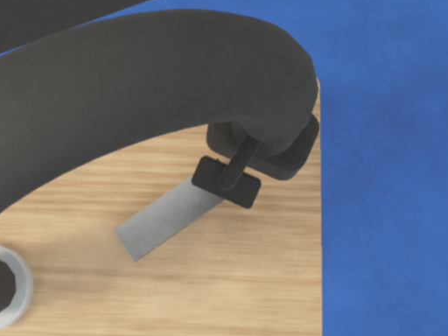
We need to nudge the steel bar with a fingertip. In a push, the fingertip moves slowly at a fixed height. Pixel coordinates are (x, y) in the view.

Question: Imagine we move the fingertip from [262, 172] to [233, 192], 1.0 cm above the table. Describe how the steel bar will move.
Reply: It slides along with almost no turn.
